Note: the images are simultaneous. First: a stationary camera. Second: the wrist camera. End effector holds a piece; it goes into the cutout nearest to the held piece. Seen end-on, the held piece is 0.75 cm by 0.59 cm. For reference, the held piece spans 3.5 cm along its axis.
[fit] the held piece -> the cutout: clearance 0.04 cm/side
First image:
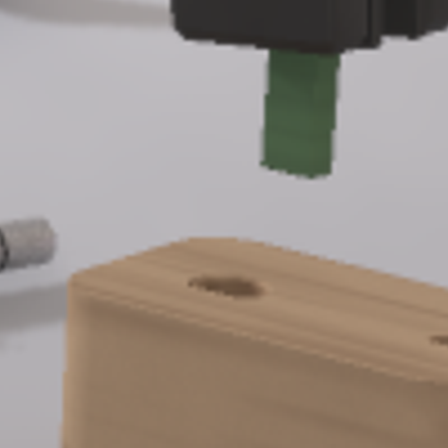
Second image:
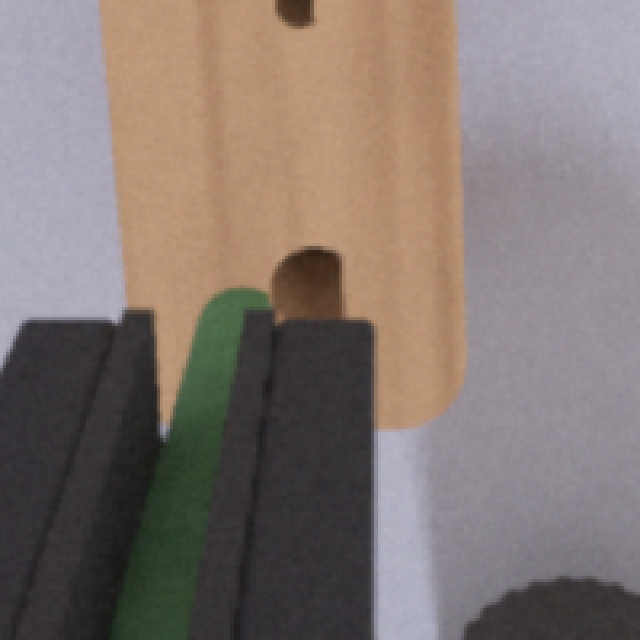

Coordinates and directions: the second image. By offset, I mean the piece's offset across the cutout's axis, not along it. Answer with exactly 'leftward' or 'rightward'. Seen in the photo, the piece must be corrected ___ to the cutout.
rightward
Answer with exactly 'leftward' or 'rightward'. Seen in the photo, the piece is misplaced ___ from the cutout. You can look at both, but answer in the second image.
leftward
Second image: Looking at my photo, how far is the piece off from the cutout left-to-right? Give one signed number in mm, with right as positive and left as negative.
-5.5 mm
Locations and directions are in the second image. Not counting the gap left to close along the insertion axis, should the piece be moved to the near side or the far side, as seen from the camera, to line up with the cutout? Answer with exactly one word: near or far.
far
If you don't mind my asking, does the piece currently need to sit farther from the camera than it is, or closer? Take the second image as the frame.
farther
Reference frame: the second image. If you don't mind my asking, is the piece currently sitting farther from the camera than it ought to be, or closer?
closer
